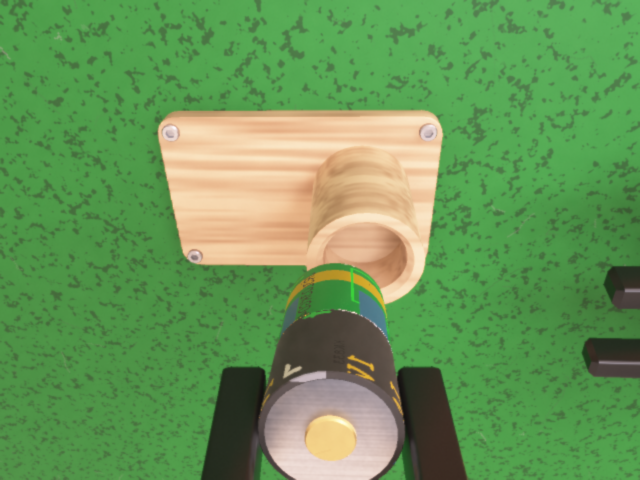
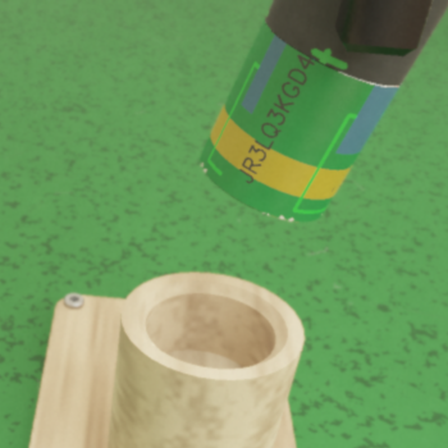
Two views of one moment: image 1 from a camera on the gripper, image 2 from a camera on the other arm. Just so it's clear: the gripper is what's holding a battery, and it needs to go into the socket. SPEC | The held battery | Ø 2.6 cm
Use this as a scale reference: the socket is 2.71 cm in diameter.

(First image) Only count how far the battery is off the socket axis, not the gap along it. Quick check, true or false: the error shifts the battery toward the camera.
True
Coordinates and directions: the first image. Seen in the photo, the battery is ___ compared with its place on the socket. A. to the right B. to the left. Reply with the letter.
B
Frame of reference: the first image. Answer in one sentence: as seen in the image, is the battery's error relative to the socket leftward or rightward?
Its error is leftward.
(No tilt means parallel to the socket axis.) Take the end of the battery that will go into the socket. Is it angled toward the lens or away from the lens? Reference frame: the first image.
Away from the lens
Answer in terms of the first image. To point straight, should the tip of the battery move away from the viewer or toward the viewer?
toward
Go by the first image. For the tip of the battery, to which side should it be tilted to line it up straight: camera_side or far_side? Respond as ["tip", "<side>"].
["tip", "camera_side"]
